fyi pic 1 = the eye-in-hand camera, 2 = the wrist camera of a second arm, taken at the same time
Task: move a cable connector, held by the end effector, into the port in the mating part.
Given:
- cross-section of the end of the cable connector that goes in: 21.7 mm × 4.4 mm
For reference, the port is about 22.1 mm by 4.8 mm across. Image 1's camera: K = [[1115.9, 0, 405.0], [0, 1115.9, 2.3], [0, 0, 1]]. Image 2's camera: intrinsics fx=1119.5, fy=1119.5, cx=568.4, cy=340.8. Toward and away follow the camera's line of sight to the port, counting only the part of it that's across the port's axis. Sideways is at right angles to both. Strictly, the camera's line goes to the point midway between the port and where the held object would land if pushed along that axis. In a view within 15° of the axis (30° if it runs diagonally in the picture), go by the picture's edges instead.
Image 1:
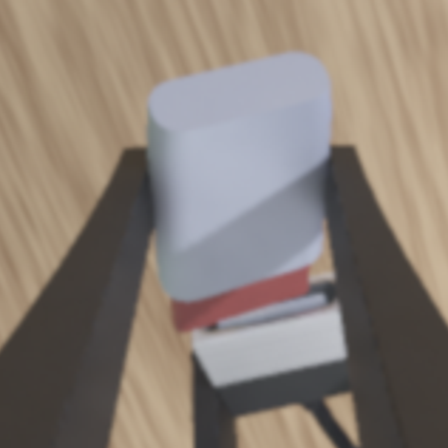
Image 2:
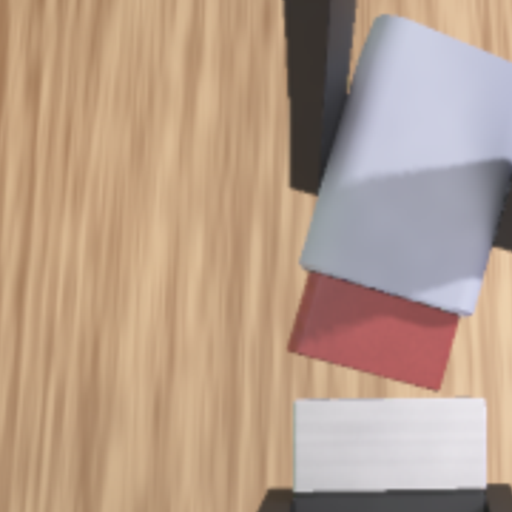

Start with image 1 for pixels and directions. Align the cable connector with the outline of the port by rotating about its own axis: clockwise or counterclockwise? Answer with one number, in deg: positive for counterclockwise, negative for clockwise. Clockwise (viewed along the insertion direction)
-18
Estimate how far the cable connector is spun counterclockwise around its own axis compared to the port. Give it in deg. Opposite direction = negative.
18
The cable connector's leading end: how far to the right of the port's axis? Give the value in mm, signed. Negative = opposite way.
-4
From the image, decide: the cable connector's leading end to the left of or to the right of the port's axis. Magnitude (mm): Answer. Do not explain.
4 mm left
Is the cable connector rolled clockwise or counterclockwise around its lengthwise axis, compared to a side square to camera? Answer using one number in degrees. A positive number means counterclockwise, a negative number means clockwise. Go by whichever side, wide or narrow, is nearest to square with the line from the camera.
18
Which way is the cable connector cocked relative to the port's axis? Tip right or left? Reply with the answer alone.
Left
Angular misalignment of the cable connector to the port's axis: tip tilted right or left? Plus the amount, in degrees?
15° left
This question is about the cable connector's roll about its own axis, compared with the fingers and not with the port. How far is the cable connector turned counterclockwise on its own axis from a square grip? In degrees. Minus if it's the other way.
19
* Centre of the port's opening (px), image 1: [269, 306]
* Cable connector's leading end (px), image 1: [241, 303]
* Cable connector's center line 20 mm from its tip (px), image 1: [241, 221]
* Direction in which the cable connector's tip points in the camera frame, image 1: [-0.09, 0.77, 0.63]
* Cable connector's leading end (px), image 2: [364, 372]
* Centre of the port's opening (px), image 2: [390, 398]
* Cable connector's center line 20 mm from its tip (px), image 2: [404, 232]
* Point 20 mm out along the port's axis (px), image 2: [390, 254]
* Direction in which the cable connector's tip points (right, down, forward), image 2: [-0.26, 0.96, -0.07]
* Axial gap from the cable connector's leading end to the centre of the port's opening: 4 mm
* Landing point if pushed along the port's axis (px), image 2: [364, 398]
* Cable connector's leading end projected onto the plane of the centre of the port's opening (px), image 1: [247, 316]
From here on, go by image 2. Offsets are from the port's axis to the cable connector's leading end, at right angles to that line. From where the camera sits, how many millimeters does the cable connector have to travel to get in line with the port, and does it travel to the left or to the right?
4 mm, to the right
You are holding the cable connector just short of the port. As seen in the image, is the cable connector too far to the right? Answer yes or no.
No
